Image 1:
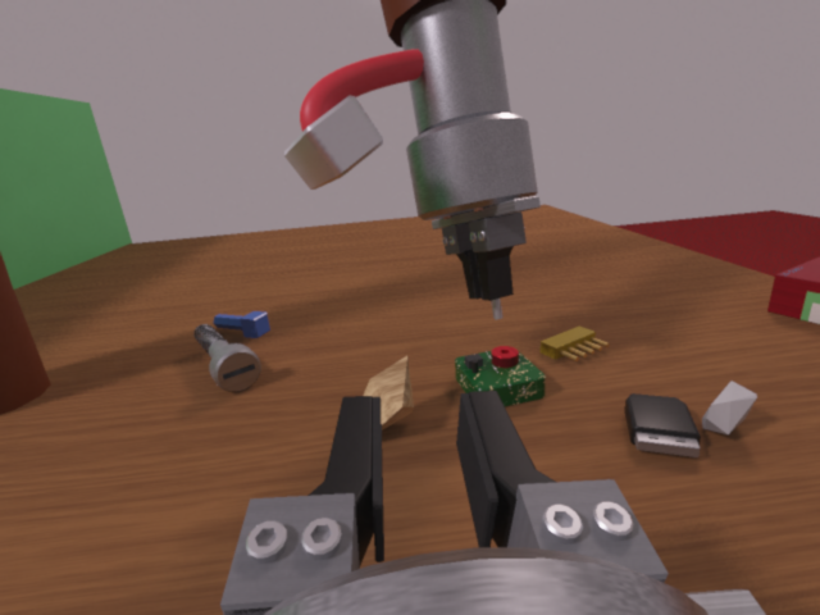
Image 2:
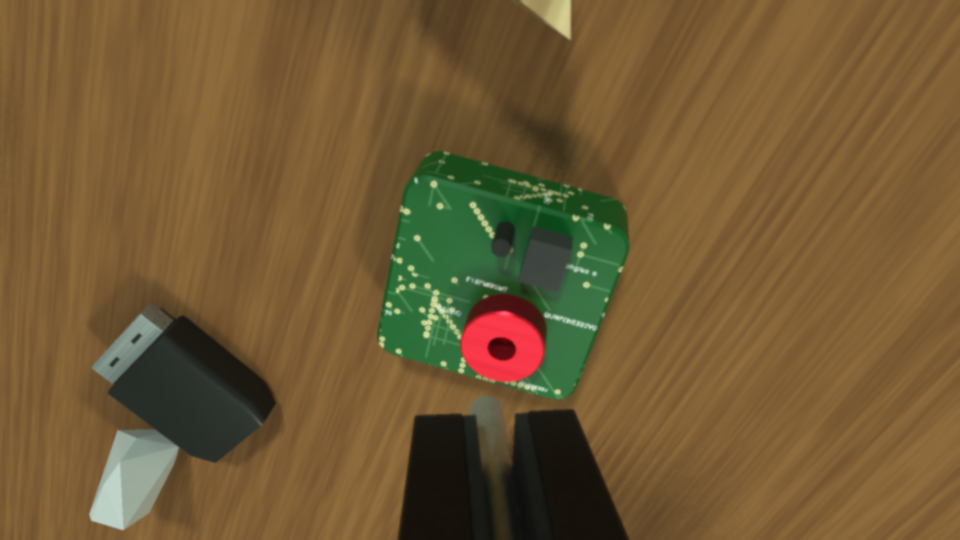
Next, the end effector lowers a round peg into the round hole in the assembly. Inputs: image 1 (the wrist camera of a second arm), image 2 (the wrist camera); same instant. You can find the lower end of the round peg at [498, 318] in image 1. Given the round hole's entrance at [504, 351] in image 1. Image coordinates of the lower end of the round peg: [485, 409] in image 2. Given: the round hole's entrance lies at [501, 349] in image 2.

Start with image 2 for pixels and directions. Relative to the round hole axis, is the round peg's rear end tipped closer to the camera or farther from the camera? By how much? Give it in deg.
Closer, 2°

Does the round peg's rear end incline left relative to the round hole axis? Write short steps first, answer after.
Tip at [485, 409]
20 mm back along its center line: [497, 502]
If it were straight, that would be at [465, 501]
The difference has a component of 31.4 px right
At about 7.12 px/mm, that's 31.4 / 7.12 = 4.4 mm
Its rear end leans asin(4.4 / 20) = 13° that way, so its tip points left
Answer: No

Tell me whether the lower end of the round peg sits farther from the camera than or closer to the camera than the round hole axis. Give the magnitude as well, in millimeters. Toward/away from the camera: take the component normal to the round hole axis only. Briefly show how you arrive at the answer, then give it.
Image 2: tip at [485, 409], round hole at [501, 349]
Image 1: tip at [498, 318], round hole at [504, 351]
Let g be the gap along the axis, d the offset away from image 2's camera, and s the offset to the right in image 2
s ≈ -0.6 mm
In image 2 it looks 10.2 mm out along the axis: 0.59 g + 0.81 d = 10.2
In image 1 it looks 19.7 mm out along the axis: 0.89 g + 0.22 d + 0.39 s = 19.7
Solving: g = 23.5 mm, d = -4.5 mm
Answer: Closer, 4.5 mm
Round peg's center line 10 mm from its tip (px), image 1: [495, 302]
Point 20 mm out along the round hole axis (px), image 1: [504, 321]
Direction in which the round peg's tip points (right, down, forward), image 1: [0.18, 0.97, 0.15]
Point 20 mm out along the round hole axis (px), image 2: [487, 416]
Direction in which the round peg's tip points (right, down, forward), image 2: [-0.07, -0.49, 0.87]
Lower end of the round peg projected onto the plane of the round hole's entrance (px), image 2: [502, 330]
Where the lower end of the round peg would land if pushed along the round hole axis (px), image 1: [498, 353]

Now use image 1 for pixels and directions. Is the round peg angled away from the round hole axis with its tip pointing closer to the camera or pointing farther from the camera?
Closer

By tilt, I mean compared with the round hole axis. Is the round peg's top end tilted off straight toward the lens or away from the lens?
Away from the lens, 10 degrees.
